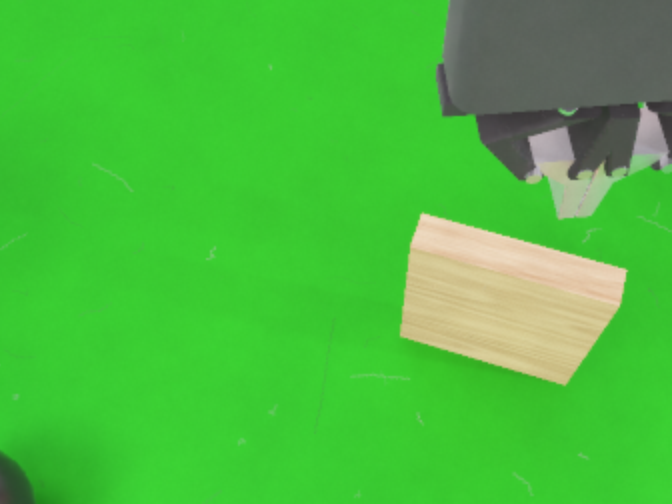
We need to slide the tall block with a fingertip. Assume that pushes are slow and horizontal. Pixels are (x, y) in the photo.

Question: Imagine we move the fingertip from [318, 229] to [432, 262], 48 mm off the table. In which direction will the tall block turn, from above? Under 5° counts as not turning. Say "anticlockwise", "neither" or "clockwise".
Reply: neither
